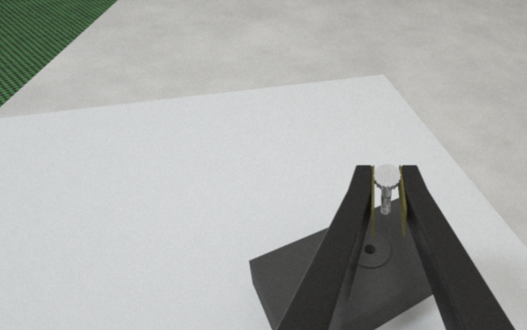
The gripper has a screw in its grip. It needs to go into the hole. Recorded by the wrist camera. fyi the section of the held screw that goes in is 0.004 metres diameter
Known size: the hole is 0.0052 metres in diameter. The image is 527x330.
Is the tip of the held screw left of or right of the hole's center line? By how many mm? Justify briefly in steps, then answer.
Tip at (385, 210), hole at (370, 249)
Gap along the axis ≈ 28.5 mm
Pushed straight in, it lands at (377, 251)
Its miss has a component of 7.8 px right
Scale that way ≈ 2.2 px/mm
Offset = 7.8 / 2.2 = 3.5 mm
Answer: Right, 3.5 mm
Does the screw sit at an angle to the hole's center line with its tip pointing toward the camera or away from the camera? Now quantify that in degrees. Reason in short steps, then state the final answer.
If it were straight, the screw would be seen about 41° from end-on
It's seen about 27° from end-on
Its back end leans 41 - 27 = 14° toward the camera, so its tip points away from the camera
Answer: Away, 14°
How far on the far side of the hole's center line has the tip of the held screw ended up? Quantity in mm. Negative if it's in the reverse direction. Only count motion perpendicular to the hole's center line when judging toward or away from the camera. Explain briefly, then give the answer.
Tip at (385, 210), hole at (370, 249)
Gap along the axis ≈ 28.5 mm
Pushed straight in, it lands at (377, 251)
Its miss has a component of 1.3 px toward the camera
Scale that way ≈ 1.86 px/mm
Offset = 1.3 / 1.86 = 0.7 mm
Answer: -0.7
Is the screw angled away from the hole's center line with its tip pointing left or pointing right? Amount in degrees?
Right, 4°
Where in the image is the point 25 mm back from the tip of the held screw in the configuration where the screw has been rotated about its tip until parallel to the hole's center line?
(394, 165)
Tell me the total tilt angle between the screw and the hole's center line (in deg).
15°
